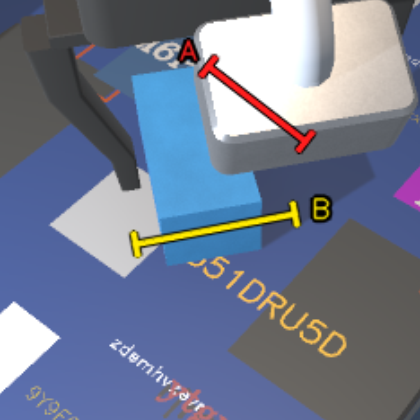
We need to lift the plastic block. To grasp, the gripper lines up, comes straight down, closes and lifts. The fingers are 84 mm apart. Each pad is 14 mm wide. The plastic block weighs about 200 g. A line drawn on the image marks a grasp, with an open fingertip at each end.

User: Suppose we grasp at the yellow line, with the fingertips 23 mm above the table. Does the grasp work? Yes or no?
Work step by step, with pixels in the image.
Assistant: Open fingertips: (135, 244) and (294, 214)
Way in: clear.
The fingers overlap it by 17 mm from their tips.
Width at the pads: 50 mm
Once gripped, the pads press on it head-on.
Weight: about 200 g
Center of mass: (194, 160), 51 mm horizontally from the middle of where it's gripped
The pads can hold that.
Answer: Yes
